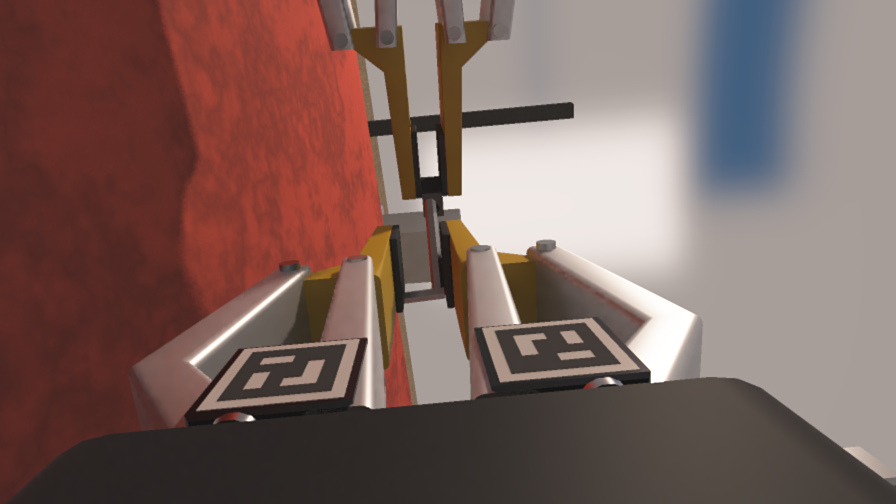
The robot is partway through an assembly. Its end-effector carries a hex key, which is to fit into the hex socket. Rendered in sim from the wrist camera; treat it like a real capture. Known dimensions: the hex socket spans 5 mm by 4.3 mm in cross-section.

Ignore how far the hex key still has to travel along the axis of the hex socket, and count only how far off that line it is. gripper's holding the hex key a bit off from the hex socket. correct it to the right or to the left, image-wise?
to the right
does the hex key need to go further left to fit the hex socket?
no
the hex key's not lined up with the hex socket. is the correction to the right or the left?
to the right
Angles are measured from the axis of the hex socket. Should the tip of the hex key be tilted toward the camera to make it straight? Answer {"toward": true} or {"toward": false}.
{"toward": false}
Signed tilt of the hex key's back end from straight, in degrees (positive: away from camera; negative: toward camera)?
+31°
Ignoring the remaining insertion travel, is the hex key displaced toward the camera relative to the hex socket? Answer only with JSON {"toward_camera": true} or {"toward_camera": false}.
{"toward_camera": true}
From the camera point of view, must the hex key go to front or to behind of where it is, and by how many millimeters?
To behind, 4.9 mm
